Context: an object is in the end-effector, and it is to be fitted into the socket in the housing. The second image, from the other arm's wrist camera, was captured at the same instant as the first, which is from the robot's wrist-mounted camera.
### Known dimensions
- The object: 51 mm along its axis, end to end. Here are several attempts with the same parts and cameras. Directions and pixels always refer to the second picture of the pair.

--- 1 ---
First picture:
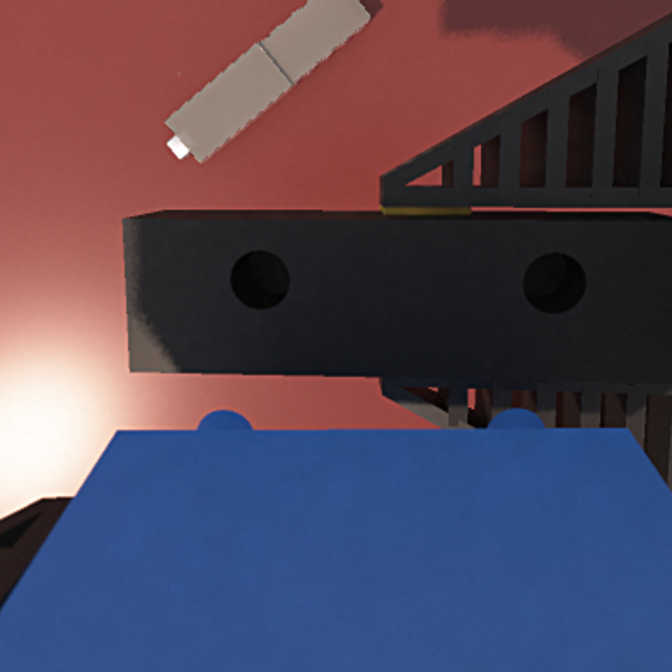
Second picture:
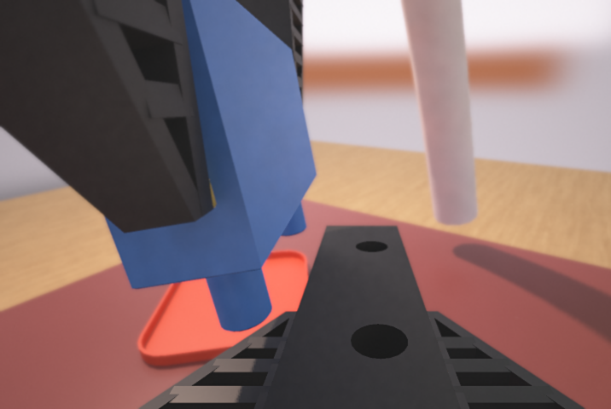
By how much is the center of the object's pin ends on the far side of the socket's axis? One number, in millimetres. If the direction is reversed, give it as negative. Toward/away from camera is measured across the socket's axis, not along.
8
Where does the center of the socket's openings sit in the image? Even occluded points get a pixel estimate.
[374, 280]
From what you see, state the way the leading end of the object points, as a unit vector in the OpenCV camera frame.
[0.16, 0.95, 0.27]

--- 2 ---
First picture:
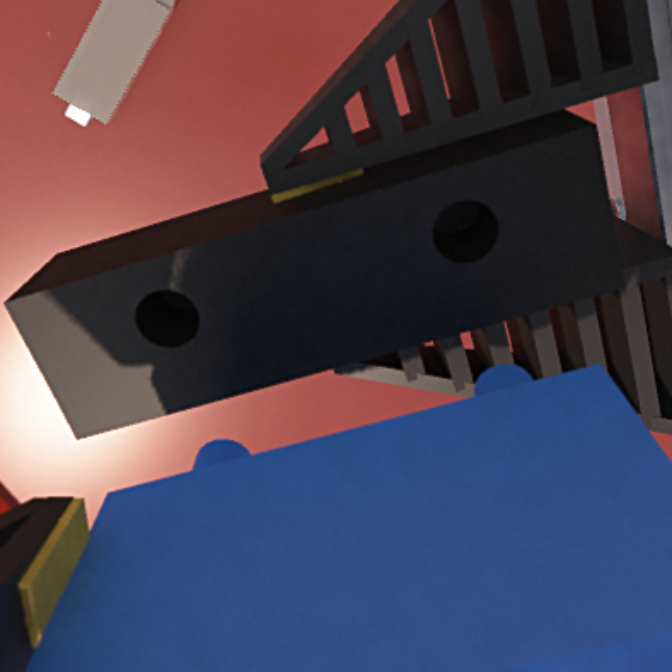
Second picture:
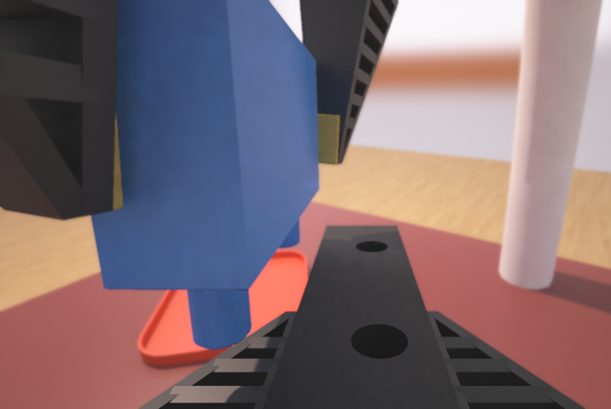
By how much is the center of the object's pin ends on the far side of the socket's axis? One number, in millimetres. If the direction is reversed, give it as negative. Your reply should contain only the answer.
4
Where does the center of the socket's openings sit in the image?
[374, 280]
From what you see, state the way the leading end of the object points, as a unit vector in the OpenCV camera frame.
[0.00, 0.97, 0.23]

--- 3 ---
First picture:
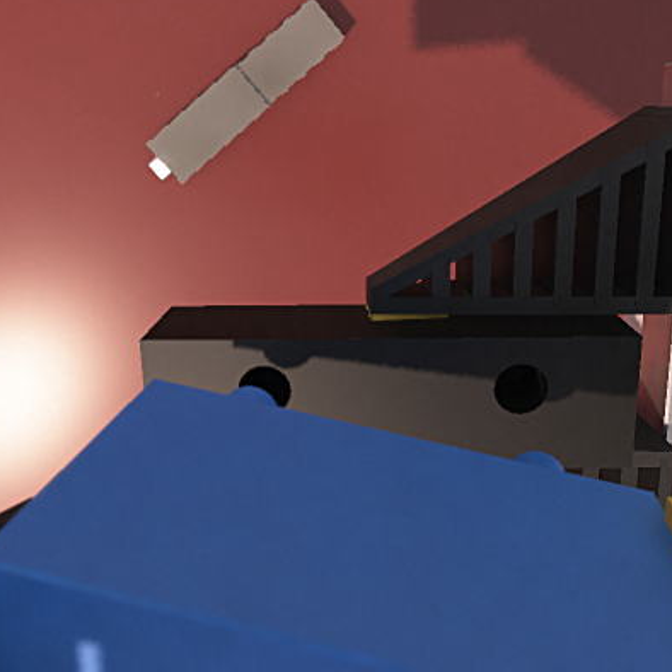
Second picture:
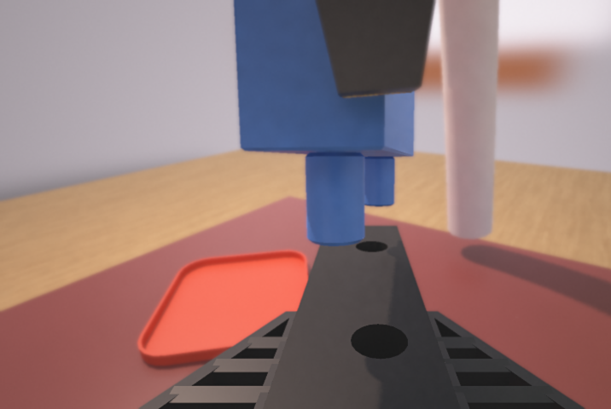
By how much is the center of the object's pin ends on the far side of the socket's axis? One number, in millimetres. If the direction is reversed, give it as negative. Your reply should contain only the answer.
1
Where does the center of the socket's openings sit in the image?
[374, 280]
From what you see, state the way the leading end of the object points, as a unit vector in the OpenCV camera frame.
[0.00, 0.99, 0.12]

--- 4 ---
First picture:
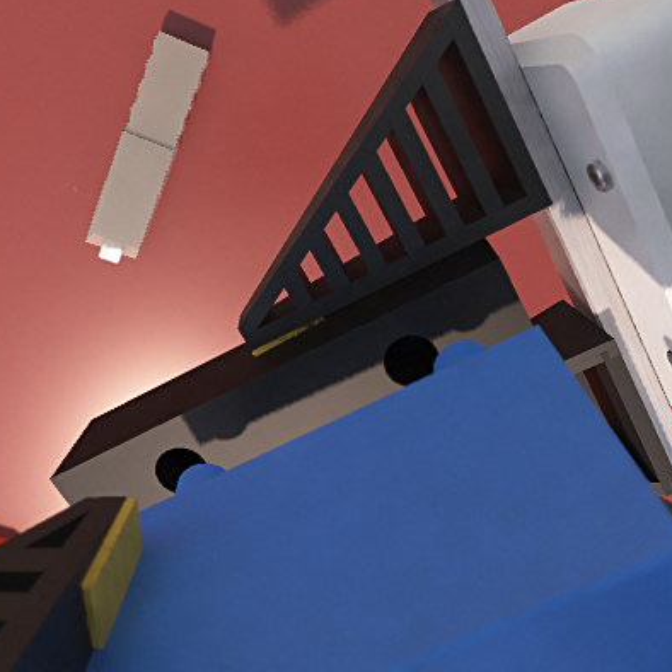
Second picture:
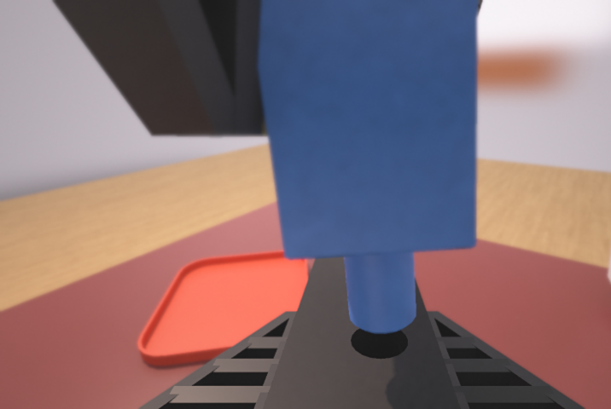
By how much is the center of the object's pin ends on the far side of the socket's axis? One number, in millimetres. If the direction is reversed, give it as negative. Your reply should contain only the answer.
-8
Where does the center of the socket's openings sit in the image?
[374, 280]
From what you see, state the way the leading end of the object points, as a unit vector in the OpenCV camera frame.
[0.07, 0.97, 0.24]

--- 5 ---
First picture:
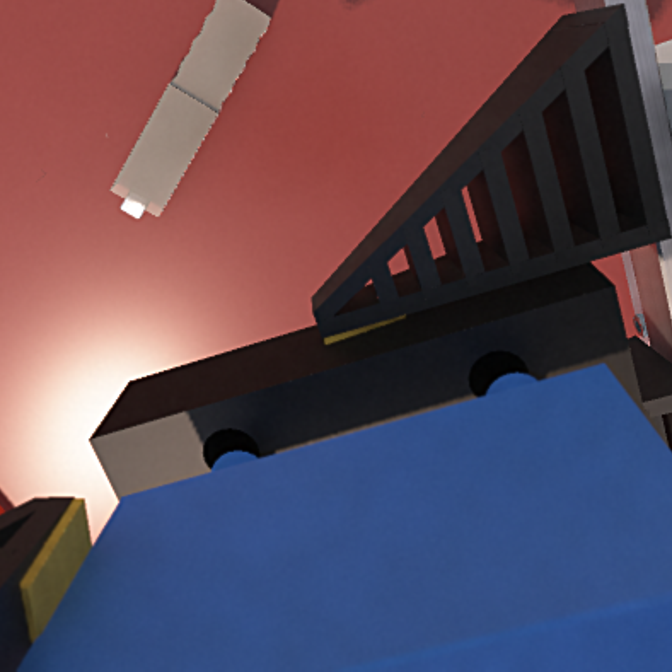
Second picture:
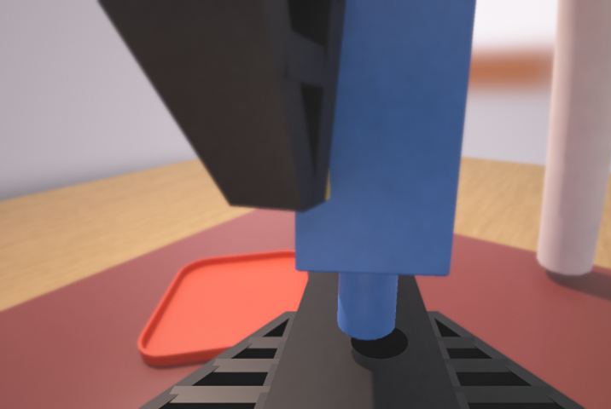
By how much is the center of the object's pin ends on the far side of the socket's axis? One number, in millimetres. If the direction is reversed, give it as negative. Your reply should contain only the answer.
-1
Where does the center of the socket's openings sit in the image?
[374, 280]
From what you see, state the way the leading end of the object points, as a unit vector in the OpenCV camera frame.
[-0.04, 0.98, 0.21]
